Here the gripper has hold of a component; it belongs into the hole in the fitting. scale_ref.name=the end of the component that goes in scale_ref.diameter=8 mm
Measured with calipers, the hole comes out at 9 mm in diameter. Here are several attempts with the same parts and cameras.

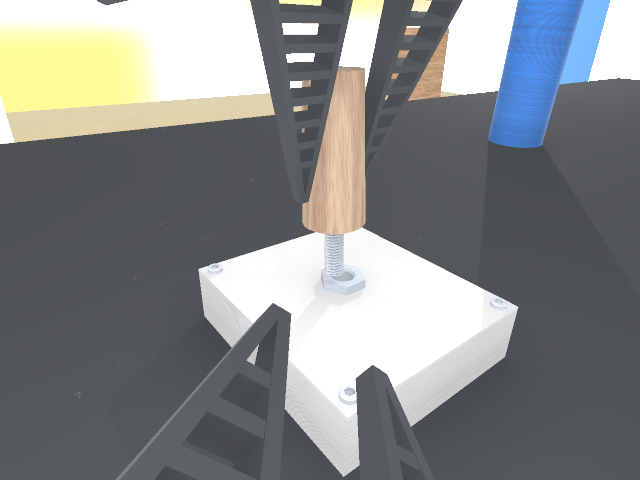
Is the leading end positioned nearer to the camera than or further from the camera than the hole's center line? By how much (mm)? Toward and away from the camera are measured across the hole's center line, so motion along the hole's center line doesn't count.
2.9 mm nearer

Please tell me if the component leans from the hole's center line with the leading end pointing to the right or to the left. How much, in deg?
2 degrees right

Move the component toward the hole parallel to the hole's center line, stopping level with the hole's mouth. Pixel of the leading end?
[334, 277]

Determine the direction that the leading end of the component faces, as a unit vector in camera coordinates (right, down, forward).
[0.01, 0.90, 0.44]

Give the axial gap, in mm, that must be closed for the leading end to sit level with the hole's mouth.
2.9 mm

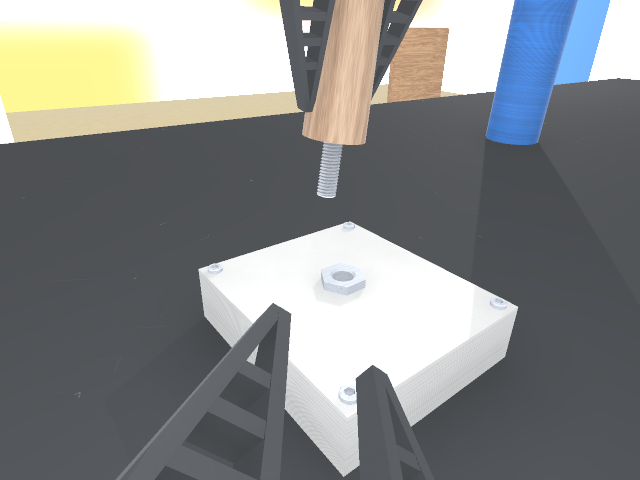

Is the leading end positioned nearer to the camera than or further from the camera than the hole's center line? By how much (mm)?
7.3 mm further

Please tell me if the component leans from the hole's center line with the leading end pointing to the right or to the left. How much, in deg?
6 degrees left

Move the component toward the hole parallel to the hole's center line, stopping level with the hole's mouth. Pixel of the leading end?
[324, 265]

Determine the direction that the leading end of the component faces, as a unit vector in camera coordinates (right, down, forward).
[-0.13, 0.91, 0.39]

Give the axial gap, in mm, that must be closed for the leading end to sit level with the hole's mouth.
32.9 mm

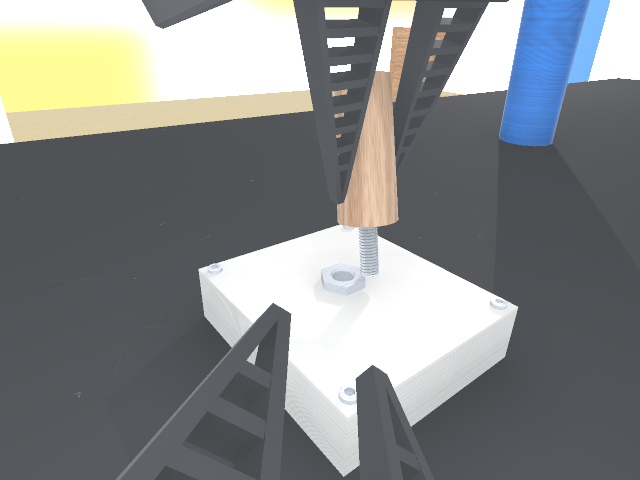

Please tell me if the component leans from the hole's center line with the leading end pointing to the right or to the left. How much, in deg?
6 degrees right

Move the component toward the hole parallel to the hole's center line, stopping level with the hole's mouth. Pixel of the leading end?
[369, 276]

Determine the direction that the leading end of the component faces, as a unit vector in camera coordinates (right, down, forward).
[0.06, 0.96, 0.27]

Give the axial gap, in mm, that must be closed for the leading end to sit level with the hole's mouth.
1.4 mm

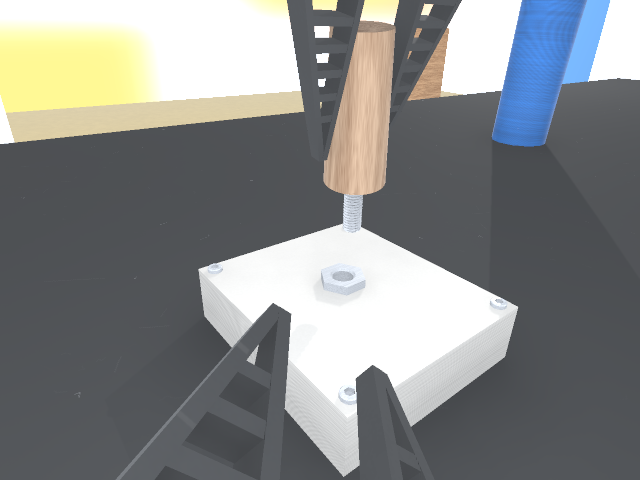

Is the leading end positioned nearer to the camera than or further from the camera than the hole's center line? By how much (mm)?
11.1 mm further

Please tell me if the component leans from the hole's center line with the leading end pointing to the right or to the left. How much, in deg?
0 degrees

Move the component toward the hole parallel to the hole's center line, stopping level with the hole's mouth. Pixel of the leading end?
[349, 262]

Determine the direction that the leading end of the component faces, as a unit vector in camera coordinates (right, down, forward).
[-0.01, 0.81, 0.58]

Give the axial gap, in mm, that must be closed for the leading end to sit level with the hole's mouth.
16.9 mm

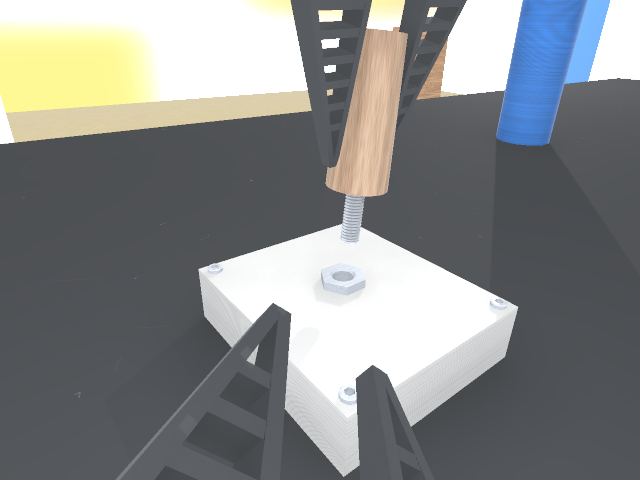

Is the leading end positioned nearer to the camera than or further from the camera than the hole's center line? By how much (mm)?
3.5 mm further

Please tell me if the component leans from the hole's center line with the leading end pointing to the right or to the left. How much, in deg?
4 degrees left

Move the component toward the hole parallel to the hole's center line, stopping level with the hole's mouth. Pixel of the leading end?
[347, 270]

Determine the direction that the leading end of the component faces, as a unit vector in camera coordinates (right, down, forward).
[-0.10, 0.91, 0.40]

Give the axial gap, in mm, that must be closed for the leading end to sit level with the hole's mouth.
14.8 mm
